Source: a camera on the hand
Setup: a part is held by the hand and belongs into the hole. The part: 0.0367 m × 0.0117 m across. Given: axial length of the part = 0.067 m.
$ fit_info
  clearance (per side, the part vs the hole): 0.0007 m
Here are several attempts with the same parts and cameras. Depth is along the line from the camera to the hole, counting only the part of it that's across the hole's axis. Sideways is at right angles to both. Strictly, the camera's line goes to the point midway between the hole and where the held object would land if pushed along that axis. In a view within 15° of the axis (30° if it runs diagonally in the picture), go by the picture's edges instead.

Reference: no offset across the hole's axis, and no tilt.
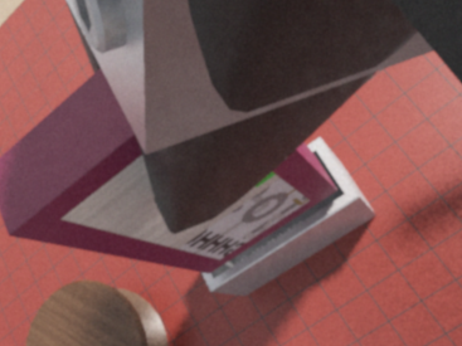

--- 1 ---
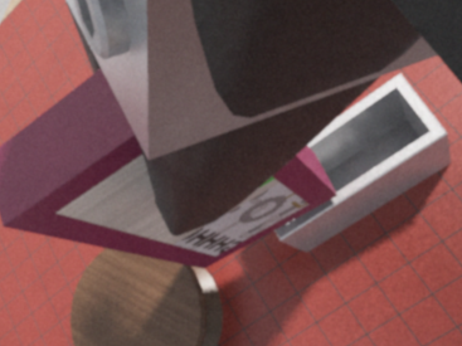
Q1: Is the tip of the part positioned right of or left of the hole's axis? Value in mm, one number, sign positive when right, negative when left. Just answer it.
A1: -19.1

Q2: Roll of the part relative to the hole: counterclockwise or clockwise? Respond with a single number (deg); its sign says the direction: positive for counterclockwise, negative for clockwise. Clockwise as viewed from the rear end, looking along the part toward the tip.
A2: -4.4

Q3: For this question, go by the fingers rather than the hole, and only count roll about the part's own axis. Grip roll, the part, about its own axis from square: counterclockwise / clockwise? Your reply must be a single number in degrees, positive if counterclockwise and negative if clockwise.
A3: -4.4

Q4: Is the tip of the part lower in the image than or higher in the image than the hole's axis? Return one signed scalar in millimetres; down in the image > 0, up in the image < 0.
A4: 11.4

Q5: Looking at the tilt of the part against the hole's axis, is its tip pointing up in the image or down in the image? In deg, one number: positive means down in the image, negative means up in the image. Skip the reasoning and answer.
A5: 0.0

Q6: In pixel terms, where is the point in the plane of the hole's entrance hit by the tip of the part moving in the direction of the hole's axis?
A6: (261, 214)

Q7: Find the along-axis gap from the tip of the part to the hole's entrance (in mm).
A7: 2.4 mm

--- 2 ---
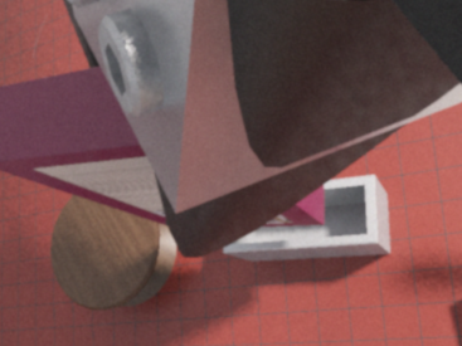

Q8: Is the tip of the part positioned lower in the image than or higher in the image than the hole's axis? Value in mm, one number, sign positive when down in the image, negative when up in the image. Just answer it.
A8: 3.2

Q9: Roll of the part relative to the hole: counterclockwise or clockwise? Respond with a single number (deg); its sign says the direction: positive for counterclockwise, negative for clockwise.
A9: -2.3

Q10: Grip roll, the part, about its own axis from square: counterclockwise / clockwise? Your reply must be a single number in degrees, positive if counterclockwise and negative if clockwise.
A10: -31.1

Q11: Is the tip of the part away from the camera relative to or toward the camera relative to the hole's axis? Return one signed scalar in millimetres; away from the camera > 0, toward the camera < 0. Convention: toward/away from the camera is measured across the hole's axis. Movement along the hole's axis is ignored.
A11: 4.1

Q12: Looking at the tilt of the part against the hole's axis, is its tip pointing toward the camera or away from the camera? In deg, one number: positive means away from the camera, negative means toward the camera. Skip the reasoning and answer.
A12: 1.5

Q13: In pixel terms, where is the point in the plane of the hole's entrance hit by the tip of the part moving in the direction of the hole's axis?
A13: (275, 219)

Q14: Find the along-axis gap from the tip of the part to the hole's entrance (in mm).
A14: 21.2 mm

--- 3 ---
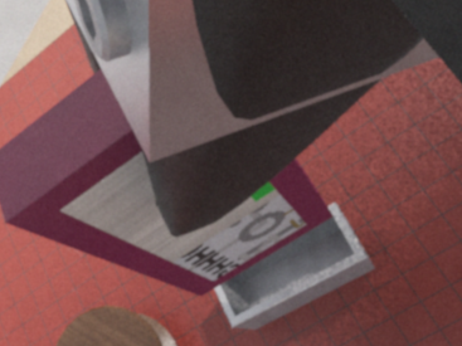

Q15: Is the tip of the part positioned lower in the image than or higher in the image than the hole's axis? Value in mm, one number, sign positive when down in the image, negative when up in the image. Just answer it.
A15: -2.8

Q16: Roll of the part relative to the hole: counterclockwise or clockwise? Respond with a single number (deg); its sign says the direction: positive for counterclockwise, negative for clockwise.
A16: 2.6

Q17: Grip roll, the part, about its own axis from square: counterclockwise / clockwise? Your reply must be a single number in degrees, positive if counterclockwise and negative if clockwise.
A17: 0.0

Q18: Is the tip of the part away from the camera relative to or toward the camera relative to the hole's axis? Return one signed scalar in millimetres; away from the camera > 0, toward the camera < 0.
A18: 1.6

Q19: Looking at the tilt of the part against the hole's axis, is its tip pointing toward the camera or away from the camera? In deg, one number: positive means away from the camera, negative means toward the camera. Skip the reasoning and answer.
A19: -3.9

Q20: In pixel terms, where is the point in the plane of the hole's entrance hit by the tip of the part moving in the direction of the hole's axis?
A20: (282, 254)

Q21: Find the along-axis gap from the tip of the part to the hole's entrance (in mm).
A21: 27.9 mm

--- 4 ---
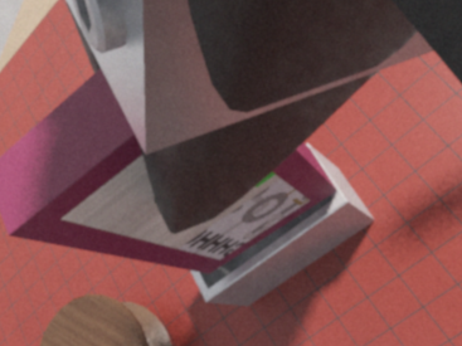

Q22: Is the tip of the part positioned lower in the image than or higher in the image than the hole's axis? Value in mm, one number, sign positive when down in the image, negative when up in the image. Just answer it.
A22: -2.9

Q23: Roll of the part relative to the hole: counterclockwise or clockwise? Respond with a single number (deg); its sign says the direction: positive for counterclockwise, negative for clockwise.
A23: -1.6

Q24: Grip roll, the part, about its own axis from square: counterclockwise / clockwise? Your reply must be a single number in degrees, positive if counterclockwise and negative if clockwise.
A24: 0.0

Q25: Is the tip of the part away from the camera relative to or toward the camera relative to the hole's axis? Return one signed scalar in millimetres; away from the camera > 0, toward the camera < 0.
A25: -0.9

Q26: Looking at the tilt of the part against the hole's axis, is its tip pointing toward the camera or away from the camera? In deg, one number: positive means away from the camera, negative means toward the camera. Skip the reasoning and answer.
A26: 4.9

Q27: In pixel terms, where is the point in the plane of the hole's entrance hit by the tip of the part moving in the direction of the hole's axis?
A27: (261, 215)

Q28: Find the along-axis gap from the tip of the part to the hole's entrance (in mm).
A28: 1.7 mm

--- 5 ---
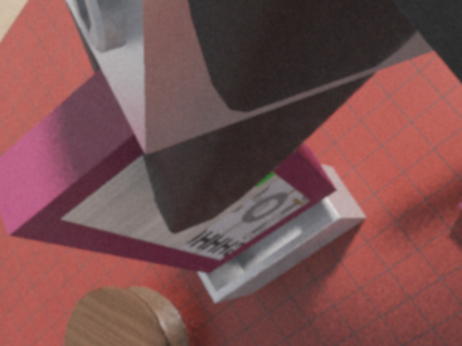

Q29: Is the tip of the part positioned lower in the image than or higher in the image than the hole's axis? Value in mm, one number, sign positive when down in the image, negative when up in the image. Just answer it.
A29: -5.4

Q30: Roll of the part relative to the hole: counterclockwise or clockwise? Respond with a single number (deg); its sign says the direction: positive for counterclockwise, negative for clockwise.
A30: 0.0

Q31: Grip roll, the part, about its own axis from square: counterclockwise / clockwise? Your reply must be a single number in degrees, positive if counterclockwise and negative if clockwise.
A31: 0.0

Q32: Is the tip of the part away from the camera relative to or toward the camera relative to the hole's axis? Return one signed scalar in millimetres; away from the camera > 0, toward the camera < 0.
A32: -7.0

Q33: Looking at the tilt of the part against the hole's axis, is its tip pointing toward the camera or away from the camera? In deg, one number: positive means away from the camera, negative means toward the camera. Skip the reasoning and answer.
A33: 5.2

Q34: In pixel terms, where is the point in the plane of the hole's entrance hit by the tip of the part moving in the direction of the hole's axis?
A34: (279, 214)

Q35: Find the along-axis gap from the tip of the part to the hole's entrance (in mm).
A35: 12.2 mm

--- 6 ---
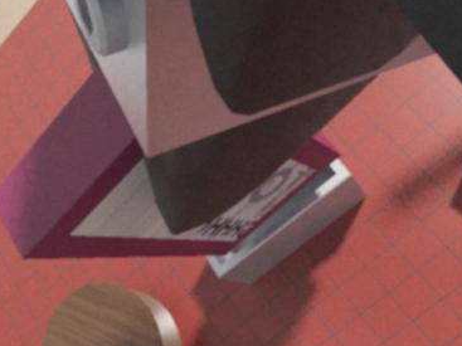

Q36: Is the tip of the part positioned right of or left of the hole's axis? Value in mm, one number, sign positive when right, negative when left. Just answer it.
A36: 4.9

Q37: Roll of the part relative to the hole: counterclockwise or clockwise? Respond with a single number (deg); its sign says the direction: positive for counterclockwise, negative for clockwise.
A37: 0.3

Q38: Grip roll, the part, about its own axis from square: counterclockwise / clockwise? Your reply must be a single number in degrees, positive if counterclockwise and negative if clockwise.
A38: 5.4

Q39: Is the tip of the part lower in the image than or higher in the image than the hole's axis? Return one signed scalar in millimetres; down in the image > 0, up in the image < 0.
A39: -0.2

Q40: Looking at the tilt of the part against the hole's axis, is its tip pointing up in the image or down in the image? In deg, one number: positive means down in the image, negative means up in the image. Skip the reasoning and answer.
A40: -6.9

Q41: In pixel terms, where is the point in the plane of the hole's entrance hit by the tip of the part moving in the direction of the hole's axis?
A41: (280, 199)

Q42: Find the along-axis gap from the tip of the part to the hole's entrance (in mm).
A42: 11.3 mm

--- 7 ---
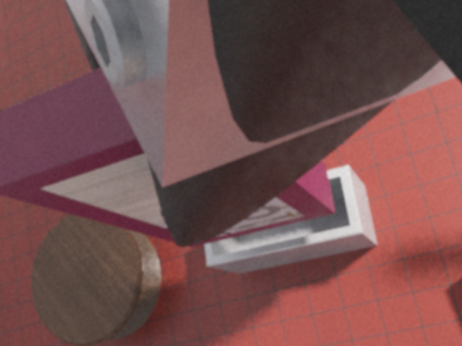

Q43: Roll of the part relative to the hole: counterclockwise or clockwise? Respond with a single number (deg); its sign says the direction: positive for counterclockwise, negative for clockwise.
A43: 0.0

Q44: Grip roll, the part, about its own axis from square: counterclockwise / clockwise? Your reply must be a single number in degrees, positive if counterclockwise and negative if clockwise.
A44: -20.3

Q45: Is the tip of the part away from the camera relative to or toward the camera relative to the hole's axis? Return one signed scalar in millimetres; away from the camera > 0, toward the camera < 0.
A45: -0.4

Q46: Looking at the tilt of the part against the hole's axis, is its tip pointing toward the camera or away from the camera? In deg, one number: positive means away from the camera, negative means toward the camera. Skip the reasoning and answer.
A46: 0.0

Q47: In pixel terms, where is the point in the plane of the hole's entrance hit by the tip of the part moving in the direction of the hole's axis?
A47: (275, 218)

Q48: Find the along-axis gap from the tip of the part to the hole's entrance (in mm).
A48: 14.8 mm
